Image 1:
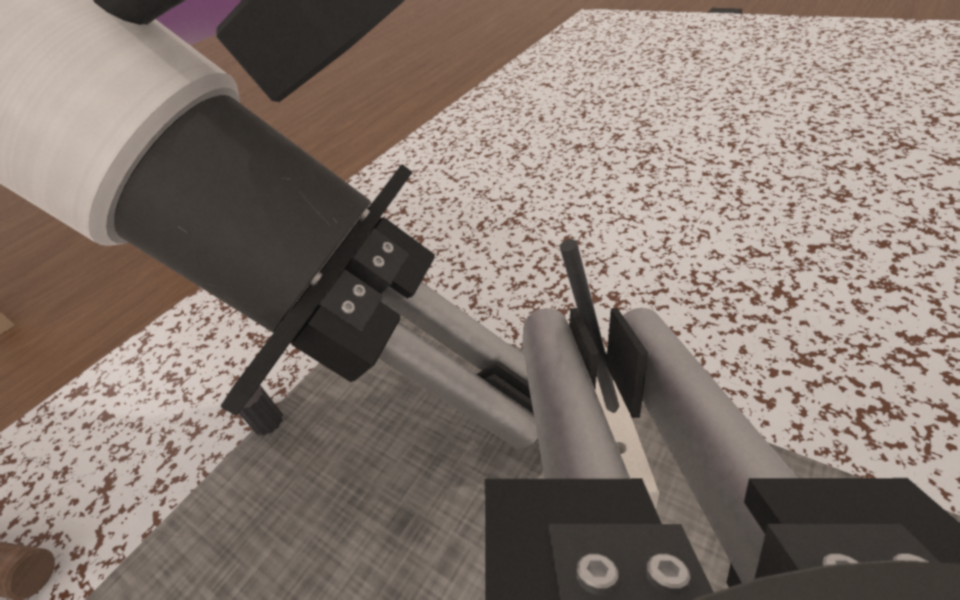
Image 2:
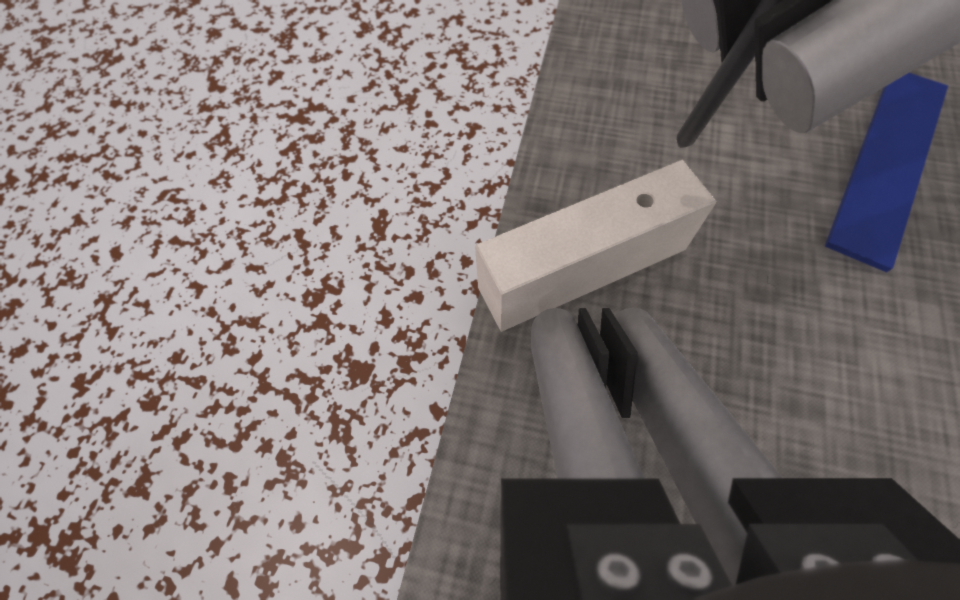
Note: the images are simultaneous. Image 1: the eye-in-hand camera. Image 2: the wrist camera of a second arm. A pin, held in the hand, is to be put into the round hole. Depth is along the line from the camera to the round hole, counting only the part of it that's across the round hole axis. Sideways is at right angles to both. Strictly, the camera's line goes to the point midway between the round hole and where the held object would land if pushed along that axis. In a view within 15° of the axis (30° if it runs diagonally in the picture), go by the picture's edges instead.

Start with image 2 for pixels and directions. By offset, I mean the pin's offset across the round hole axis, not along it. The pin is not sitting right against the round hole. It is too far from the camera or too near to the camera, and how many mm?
Too near to the camera, by 1.4 mm.
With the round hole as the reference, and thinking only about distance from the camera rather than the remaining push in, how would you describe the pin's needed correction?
Further from the camera
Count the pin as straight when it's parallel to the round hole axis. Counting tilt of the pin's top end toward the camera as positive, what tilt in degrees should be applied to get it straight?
-9°
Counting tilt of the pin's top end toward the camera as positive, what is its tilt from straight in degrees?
9°
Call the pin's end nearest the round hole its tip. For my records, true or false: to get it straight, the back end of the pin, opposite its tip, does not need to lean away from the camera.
False
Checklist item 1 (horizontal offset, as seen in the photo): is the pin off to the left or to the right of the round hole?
Right
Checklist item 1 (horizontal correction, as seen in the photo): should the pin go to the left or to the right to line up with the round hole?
Left
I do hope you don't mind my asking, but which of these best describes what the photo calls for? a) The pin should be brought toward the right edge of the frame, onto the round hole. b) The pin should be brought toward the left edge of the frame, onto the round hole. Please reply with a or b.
b
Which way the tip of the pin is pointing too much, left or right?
It points too much to the left.
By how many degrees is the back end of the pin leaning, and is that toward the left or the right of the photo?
5°, toward the right.
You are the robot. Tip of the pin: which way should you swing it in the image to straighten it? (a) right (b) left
a
